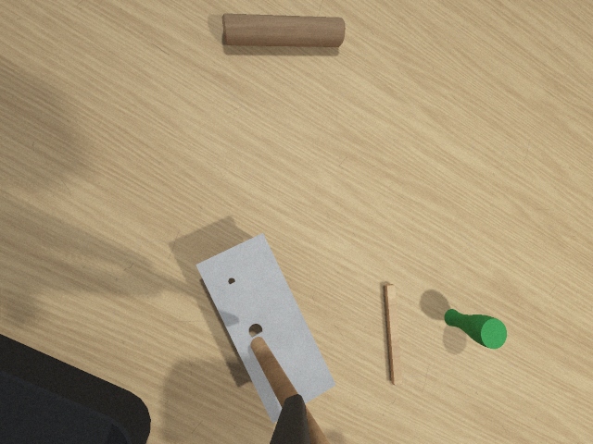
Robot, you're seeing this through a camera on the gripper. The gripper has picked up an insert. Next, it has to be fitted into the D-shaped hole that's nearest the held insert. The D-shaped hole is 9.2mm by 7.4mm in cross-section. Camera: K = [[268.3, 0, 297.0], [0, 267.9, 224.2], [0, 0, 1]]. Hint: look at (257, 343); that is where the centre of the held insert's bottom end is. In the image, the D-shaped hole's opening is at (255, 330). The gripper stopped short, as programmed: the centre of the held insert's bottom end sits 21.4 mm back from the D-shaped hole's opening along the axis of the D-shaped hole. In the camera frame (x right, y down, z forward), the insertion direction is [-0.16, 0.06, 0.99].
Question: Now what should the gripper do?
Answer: Swing the insert's tail end 15 degrees left and 9 degrees towards the camera, pivoting on its tip. Roll it 4 degrees counterclockwise, as seen from its tail end. Shift the insert 1 mm left. Then push it straight in.
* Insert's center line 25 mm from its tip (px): (270, 367)
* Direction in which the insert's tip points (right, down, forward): [-0.41, -0.08, 0.91]
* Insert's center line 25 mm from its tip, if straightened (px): (257, 361)
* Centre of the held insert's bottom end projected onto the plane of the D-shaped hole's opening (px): (256, 331)
